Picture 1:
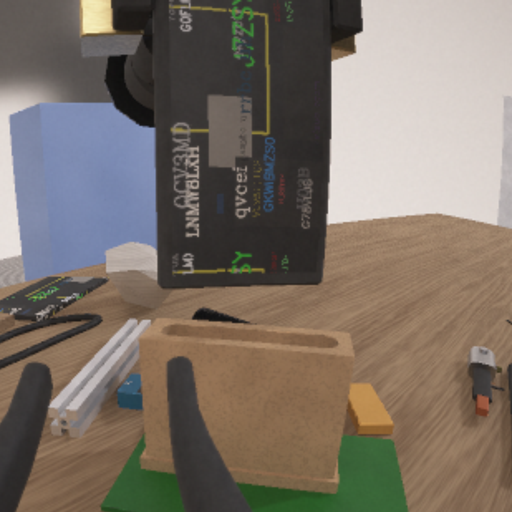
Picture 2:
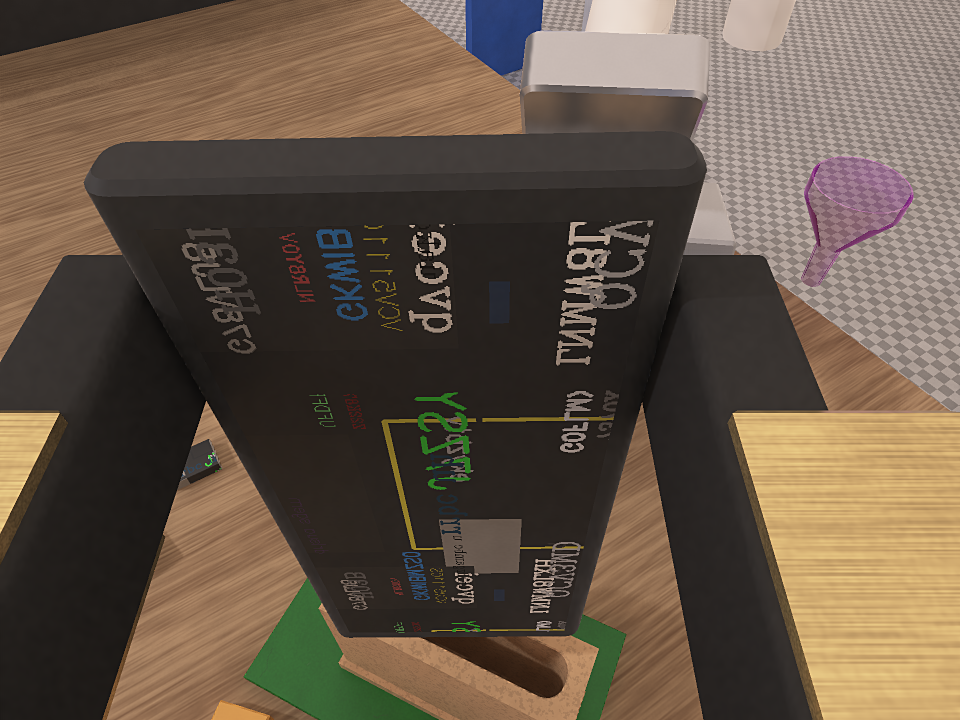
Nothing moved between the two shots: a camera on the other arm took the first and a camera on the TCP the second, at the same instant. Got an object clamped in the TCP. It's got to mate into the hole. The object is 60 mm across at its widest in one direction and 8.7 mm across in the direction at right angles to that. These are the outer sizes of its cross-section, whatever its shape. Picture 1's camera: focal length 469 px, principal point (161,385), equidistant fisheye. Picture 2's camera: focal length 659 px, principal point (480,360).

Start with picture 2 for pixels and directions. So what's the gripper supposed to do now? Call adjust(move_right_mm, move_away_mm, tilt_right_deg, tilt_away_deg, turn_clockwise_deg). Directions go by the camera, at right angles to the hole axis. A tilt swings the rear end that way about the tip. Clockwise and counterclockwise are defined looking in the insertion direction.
adjust(-0.7, 3.8, 1, -1, 25)
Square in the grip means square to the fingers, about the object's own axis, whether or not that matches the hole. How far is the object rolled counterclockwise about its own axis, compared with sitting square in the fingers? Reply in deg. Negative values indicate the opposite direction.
0
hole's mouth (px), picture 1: (248,334)
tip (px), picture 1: (243,283)
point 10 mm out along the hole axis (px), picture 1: (249,307)
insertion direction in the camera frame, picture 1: [0.04, 0.89, 0.45]
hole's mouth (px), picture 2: (456,628)
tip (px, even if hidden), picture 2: (458,620)
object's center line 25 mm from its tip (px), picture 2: (452,581)
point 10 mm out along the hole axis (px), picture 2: (455,615)
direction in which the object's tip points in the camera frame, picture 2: [0.02, 0.64, 0.77]
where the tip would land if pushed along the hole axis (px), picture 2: (459,642)
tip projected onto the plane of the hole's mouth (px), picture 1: (242,331)
